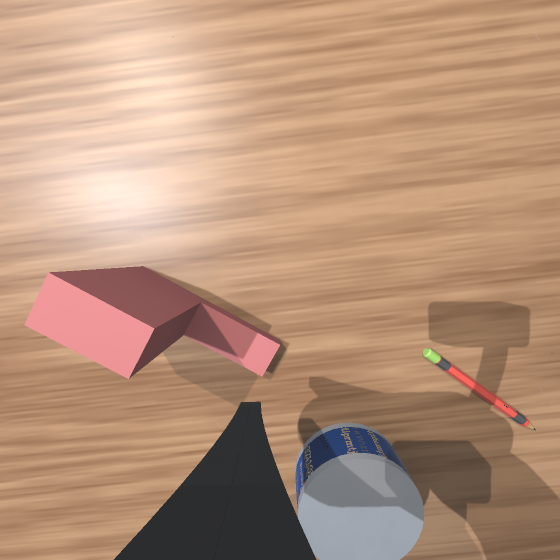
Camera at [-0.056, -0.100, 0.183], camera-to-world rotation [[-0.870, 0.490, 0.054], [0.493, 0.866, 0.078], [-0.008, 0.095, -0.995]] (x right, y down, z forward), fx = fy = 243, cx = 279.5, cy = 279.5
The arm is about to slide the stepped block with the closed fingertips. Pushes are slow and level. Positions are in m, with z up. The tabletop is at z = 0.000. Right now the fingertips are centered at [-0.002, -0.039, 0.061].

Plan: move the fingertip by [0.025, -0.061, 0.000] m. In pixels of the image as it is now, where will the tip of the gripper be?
[150, 331]

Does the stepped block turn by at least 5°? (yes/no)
no
